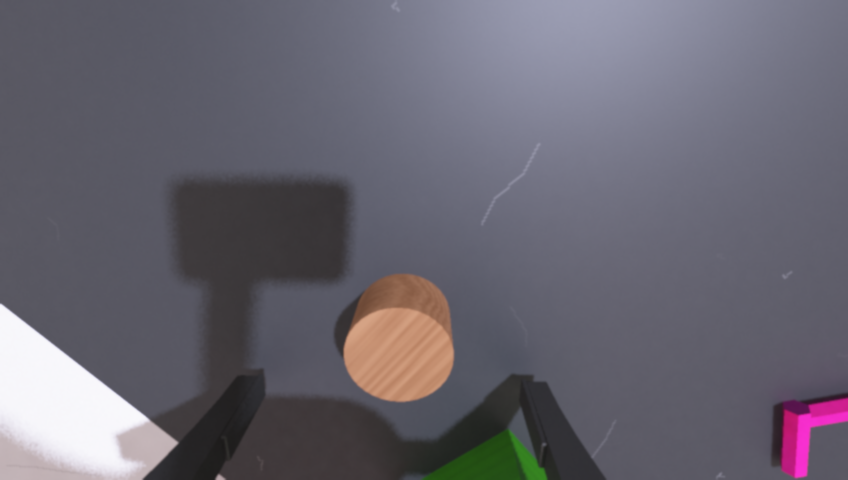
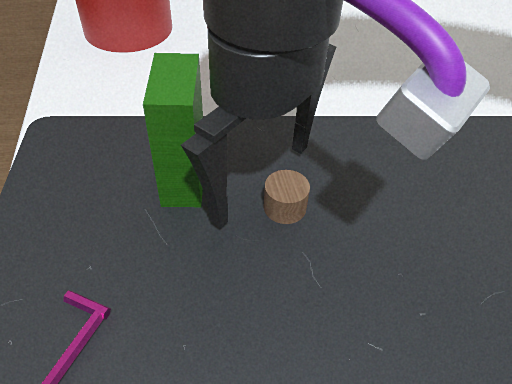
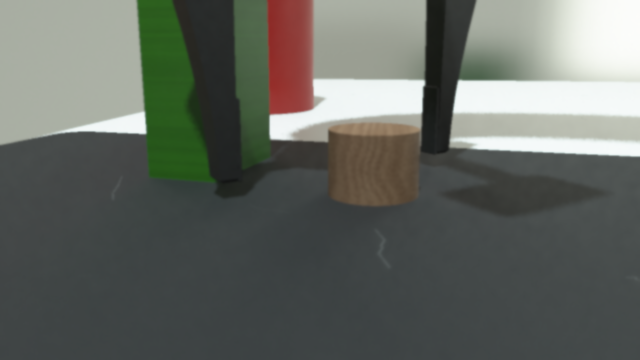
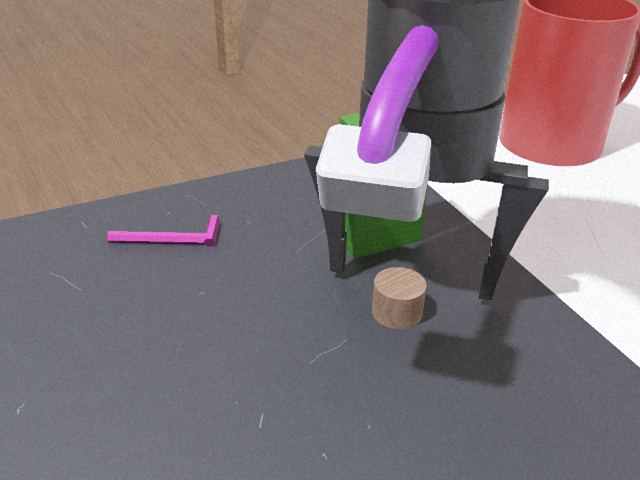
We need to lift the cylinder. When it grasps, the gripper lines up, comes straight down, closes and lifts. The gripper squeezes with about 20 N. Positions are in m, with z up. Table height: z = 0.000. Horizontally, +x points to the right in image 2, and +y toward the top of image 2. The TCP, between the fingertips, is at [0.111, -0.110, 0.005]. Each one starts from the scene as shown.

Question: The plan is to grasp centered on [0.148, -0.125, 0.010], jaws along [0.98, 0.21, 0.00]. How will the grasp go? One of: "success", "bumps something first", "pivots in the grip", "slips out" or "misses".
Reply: success

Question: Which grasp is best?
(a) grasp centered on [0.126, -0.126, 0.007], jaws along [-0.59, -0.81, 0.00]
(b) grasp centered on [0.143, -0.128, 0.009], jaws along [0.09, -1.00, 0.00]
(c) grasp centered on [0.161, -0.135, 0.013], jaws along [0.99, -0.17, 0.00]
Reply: (a)

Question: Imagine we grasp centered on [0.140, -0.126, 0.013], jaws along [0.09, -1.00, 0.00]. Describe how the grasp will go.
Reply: A finger catches its edge, and pushes it aside.

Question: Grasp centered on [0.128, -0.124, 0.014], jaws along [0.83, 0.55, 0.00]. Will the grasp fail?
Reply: No

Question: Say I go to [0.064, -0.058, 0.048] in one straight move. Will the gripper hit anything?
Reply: Yes.

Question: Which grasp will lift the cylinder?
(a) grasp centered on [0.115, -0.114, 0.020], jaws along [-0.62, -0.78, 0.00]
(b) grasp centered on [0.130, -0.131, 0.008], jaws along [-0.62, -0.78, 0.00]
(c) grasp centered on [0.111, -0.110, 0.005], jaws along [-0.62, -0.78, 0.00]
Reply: (b)

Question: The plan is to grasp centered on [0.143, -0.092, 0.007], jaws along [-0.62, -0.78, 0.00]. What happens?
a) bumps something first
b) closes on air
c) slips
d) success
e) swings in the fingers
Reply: a

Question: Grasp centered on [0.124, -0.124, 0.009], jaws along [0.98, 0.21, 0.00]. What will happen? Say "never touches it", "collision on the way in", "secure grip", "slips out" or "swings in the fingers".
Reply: secure grip

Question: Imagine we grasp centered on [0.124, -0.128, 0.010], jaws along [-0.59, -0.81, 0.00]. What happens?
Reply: It's held firmly, and lifts cleanly.
